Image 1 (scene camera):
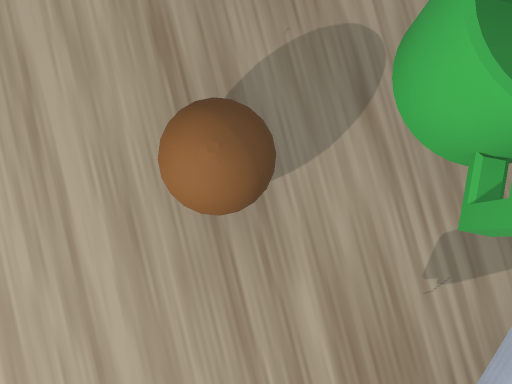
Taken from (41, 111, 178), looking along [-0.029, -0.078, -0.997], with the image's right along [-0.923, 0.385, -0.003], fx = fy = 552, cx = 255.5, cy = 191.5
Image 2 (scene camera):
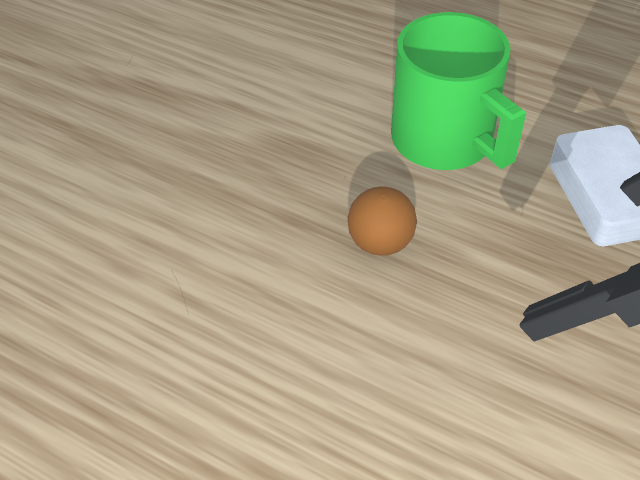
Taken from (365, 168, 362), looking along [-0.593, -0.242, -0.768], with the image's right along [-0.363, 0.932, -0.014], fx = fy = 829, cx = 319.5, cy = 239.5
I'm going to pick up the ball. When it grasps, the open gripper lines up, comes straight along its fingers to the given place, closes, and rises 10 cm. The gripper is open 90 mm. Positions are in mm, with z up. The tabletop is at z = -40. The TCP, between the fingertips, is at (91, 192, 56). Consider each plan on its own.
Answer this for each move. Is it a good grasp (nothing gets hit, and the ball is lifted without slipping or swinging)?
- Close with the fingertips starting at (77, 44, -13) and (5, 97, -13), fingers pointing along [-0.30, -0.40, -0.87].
Yes
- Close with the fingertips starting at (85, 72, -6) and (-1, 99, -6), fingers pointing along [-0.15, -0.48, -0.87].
No
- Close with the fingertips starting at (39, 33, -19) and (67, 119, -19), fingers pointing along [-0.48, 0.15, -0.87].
Yes
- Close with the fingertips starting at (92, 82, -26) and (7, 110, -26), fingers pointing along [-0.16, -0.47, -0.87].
No
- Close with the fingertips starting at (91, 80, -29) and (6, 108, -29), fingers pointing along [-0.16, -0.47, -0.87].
No
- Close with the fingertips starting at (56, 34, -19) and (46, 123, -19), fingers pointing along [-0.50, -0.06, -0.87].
Yes
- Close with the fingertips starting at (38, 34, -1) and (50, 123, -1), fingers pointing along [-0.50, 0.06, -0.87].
No
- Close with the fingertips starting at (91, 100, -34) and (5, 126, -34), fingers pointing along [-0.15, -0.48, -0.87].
No
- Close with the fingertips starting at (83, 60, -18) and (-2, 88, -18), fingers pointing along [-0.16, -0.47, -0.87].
Yes
